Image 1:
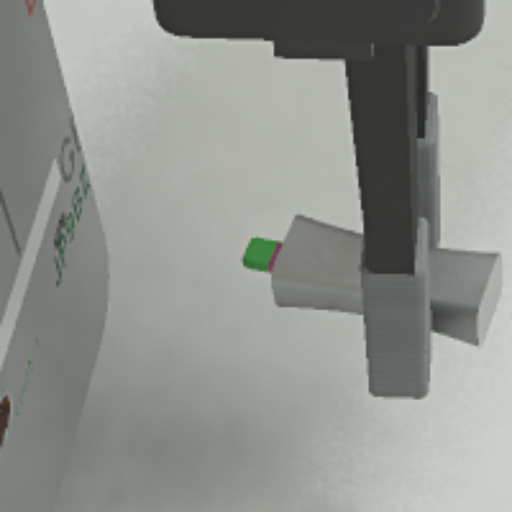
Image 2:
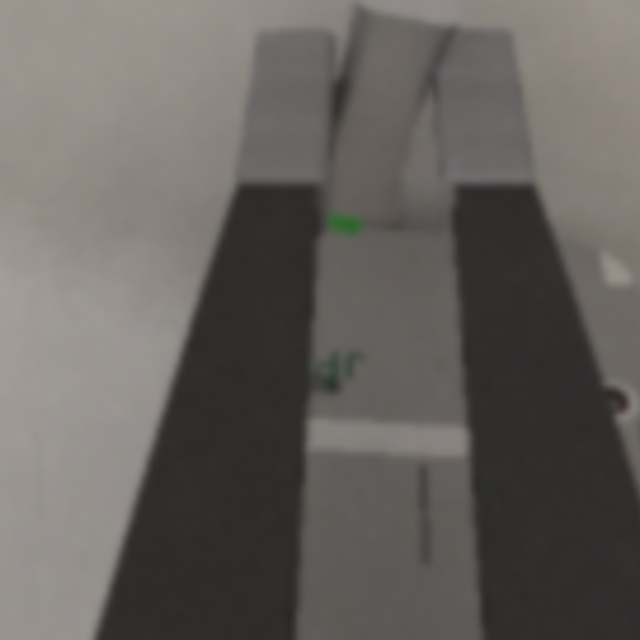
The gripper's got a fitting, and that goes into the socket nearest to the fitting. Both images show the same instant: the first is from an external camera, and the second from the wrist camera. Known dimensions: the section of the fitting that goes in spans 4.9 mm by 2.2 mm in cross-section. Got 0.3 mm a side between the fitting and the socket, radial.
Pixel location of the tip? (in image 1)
[247, 251]
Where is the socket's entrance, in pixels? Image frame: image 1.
[60, 230]
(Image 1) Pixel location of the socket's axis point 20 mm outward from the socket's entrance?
[196, 242]
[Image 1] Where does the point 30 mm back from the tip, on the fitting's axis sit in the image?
[449, 291]
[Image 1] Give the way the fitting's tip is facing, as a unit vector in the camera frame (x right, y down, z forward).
[-0.96, -0.18, 0.23]
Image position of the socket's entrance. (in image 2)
[320, 384]
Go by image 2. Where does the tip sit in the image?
[341, 227]
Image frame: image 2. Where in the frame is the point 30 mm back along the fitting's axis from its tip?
[396, 37]
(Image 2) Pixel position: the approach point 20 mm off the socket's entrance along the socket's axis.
[327, 271]
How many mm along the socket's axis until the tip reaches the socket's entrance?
28 mm
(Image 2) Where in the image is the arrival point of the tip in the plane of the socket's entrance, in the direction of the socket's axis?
[331, 389]
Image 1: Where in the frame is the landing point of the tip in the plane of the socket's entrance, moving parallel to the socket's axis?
[56, 235]
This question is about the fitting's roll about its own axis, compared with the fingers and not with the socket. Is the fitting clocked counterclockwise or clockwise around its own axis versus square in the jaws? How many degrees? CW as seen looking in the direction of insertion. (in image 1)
Hard to tell from this view: somewhere between 27.0° clockwise and 8.0° counterclockwise. I'd look again from closer, or from another side.
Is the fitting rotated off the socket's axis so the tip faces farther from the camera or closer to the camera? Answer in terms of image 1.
Farther
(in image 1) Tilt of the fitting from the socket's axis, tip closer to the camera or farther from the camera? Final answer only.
Farther
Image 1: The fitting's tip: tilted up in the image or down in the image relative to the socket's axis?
Up
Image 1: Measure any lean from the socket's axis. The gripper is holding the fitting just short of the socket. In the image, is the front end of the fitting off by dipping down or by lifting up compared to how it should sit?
up
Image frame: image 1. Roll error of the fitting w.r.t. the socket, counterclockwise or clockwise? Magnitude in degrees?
Hard to tell from this view: somewhere between 32.0° clockwise and 3.0° counterclockwise. I'd look again from closer, or from another side.
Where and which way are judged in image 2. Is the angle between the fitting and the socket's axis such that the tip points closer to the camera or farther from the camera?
Farther
